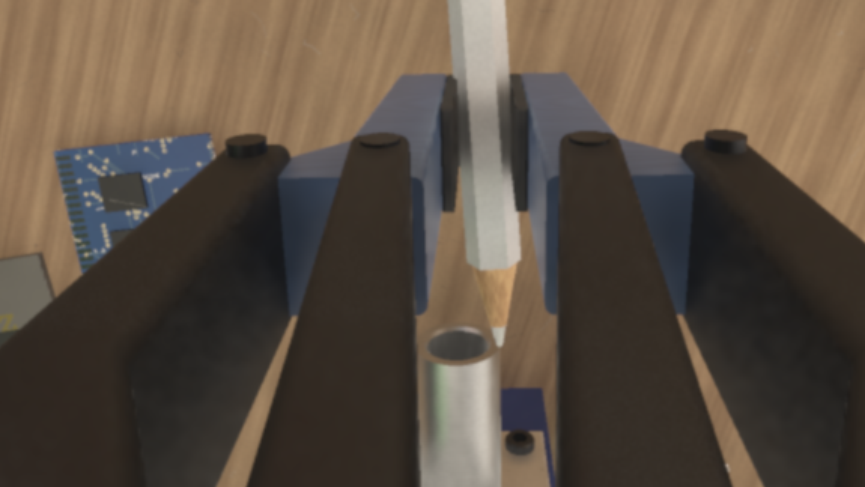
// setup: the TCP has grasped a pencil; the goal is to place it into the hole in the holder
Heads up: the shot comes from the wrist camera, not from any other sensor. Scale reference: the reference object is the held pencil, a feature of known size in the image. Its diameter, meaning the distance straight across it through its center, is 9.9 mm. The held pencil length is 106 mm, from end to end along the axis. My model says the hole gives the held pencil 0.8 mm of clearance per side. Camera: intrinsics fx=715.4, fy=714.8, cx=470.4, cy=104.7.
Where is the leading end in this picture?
x=499, y=345

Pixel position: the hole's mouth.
x=457, y=342

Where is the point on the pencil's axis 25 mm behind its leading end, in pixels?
x=490, y=216

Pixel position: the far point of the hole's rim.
x=458, y=328

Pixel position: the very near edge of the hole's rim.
x=456, y=358

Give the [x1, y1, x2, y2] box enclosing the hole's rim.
[427, 328, 487, 358]

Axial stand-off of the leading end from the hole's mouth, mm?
1.1 mm

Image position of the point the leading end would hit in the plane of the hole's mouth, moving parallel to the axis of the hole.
x=499, y=350

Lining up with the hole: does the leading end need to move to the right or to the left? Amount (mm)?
left, 8.0 mm

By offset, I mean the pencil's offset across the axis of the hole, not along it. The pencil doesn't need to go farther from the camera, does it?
Yes, it does.

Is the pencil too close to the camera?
Yes.

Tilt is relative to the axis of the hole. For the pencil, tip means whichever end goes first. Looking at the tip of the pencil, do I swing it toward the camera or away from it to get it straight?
Away

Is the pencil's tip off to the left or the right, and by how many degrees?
The right, 3°

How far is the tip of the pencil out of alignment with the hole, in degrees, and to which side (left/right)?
3 degrees, right
